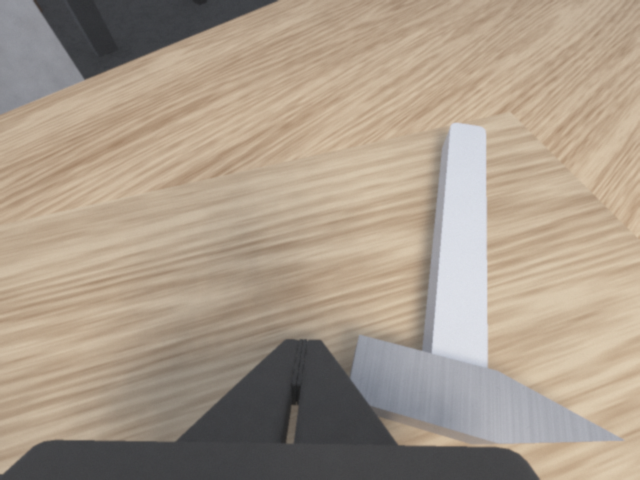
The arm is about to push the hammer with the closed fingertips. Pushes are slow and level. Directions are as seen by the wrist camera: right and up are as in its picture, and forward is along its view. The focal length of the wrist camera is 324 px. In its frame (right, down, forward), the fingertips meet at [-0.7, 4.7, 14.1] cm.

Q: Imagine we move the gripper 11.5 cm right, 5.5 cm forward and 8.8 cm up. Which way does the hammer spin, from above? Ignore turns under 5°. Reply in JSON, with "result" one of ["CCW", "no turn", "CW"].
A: {"result": "CW"}
